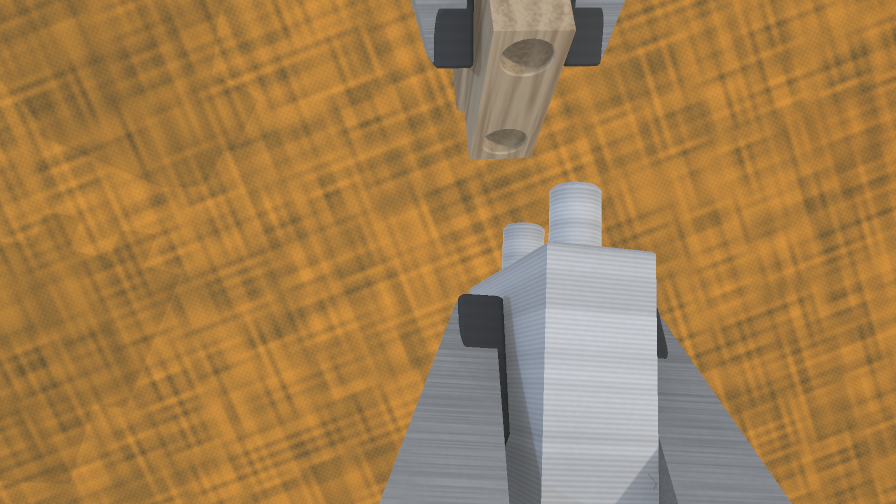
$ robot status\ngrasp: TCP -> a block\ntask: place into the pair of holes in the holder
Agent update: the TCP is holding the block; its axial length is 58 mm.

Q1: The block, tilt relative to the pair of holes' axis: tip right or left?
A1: Right
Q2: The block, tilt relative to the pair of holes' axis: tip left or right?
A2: Right
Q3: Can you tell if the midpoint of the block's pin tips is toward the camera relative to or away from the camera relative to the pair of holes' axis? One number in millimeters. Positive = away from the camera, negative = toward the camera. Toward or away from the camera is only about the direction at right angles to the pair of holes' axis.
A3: 0.8
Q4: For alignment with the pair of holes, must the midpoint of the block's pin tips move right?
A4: No
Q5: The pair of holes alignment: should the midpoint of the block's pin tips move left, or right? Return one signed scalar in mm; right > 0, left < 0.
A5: -3.0
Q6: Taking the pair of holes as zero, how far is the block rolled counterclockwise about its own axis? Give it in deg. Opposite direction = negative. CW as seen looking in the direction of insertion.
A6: -7
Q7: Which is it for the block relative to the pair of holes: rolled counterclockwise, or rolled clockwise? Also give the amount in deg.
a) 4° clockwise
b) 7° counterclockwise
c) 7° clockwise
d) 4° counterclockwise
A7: c
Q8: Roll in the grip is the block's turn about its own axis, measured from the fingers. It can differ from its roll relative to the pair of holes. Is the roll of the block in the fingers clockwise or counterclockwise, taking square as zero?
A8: Clockwise
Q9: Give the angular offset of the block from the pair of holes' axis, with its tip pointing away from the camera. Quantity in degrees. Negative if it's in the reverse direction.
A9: -9
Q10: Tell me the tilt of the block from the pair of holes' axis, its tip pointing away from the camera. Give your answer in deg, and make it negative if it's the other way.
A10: -9
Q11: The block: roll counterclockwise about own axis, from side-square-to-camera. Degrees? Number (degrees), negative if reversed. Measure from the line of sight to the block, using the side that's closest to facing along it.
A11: -19
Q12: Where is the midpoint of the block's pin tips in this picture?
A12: x=546, y=209
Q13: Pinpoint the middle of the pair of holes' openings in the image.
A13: x=514, y=104
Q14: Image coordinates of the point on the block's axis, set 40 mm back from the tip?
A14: x=541, y=448
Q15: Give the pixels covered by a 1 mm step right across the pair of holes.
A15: 5.4
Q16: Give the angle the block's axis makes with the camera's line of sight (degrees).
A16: 74°
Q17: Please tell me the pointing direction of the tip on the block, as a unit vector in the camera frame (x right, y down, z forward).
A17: [0.05, -0.98, 0.21]
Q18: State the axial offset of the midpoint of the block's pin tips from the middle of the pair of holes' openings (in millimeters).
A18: 22.2 mm
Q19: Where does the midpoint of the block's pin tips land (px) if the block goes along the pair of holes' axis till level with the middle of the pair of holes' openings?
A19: x=531, y=103
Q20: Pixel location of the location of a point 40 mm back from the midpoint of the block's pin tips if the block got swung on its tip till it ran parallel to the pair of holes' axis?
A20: x=582, y=447
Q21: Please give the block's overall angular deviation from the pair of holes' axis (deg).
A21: 13°
